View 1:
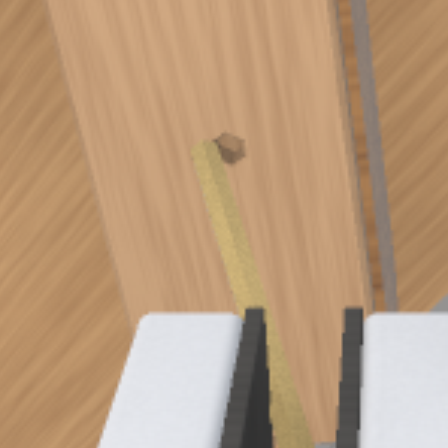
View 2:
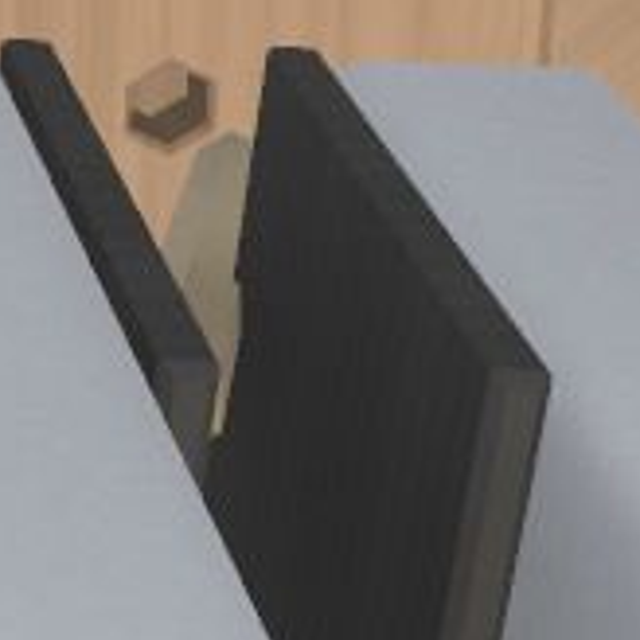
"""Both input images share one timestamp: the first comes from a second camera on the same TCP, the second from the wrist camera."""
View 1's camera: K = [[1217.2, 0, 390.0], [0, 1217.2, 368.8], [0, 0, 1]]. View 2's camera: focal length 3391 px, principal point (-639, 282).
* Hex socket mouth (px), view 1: (228, 151)
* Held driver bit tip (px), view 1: (204, 150)
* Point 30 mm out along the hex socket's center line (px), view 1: (201, 260)
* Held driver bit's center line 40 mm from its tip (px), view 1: (271, 366)
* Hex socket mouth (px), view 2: (170, 107)
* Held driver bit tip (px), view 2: (232, 169)
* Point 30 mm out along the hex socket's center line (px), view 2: (313, 336)
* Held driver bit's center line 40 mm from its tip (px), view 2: (200, 284)
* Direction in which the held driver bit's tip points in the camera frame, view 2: [0.28, -0.15, 0.95]
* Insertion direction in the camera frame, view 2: [0.00, -0.39, 0.92]
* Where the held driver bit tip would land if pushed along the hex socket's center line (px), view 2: (215, 141)
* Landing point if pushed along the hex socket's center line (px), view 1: (208, 138)

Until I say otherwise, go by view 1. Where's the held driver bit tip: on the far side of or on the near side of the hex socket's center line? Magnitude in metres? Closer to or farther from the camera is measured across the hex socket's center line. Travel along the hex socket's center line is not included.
Near side, 0.0010 m

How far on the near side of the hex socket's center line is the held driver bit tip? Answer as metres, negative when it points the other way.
0.0010

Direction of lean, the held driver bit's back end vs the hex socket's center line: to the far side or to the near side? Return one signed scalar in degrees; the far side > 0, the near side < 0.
8

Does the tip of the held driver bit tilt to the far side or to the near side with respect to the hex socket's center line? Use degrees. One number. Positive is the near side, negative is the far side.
8

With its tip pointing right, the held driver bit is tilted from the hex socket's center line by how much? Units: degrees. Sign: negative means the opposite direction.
-20

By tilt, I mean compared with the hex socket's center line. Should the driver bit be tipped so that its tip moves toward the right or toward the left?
Its tip should move toward the right.
